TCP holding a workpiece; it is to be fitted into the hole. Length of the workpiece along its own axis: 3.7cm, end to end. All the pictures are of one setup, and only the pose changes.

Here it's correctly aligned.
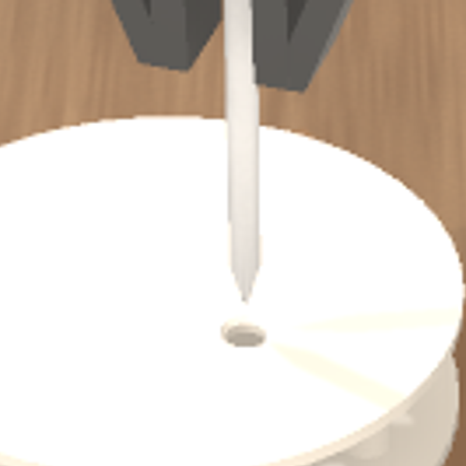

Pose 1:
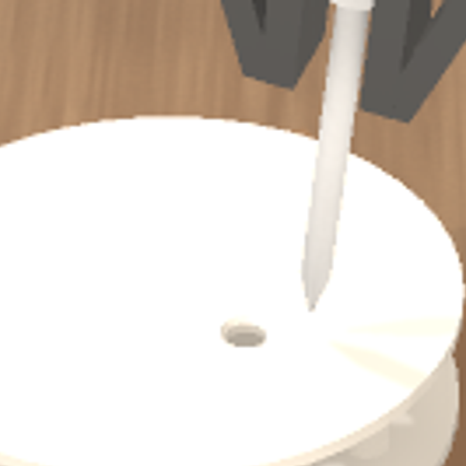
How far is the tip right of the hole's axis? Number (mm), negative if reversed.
6

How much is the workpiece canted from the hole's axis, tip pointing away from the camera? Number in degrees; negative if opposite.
3

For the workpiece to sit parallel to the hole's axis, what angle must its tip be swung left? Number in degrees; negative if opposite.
-6
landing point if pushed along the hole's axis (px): (310, 333)

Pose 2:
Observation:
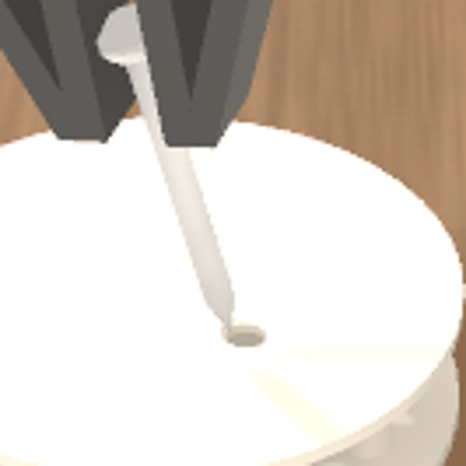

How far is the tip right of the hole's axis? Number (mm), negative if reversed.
-2

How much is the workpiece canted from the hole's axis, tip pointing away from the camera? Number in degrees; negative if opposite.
9

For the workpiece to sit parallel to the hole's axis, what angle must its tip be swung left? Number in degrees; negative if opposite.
12
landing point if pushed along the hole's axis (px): (230, 357)
